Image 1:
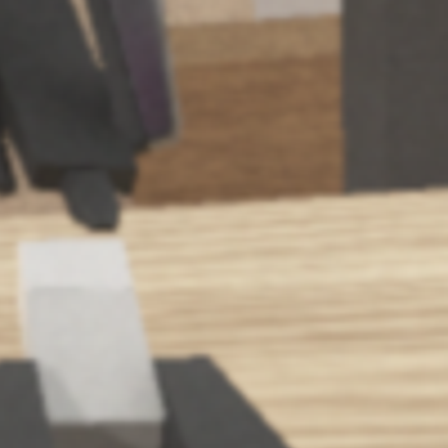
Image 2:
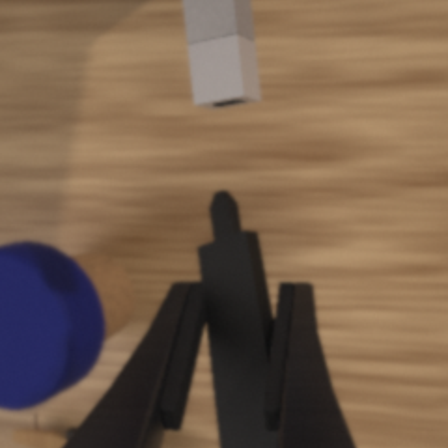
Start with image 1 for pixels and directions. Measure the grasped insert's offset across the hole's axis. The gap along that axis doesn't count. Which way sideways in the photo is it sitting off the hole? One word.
right

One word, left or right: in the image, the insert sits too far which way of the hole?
right

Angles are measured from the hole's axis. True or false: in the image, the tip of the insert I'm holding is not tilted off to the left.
True

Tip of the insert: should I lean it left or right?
Left.

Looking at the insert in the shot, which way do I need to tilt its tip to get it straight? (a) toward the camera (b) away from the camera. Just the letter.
a

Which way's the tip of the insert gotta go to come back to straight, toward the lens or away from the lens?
Toward

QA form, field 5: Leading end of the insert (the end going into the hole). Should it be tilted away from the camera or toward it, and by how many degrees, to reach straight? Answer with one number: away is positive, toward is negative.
-12°

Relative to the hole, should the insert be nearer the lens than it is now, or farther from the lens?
Nearer

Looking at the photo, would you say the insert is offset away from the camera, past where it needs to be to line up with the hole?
Yes

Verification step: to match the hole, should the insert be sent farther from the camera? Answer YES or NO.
NO
